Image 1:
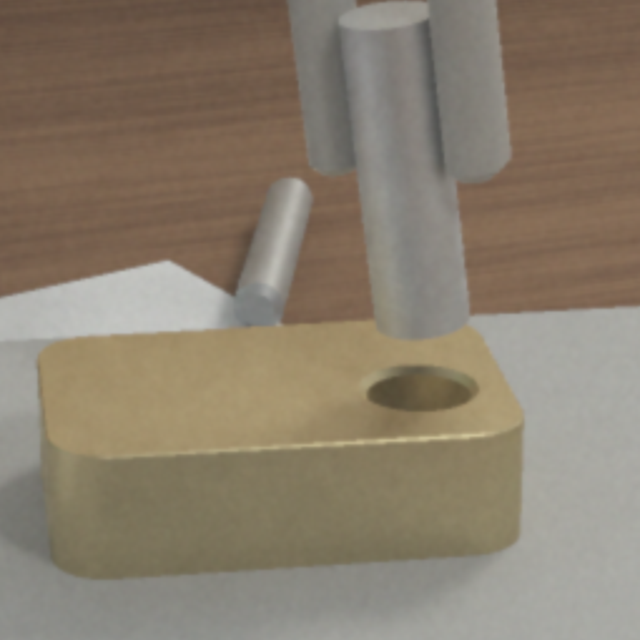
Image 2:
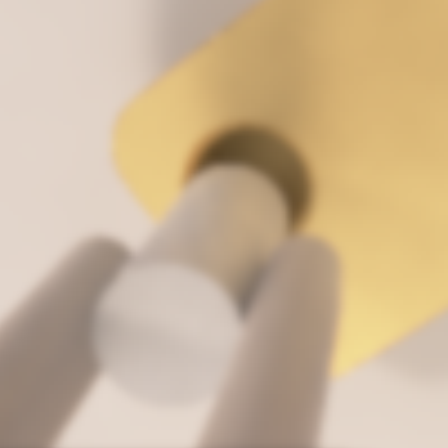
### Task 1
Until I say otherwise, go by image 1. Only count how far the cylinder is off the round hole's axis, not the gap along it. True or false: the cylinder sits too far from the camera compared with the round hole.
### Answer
True

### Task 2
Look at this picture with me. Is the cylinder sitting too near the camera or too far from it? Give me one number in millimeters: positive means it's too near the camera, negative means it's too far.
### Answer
-1.2 mm

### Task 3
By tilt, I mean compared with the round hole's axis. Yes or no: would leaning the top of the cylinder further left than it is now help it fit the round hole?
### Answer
no
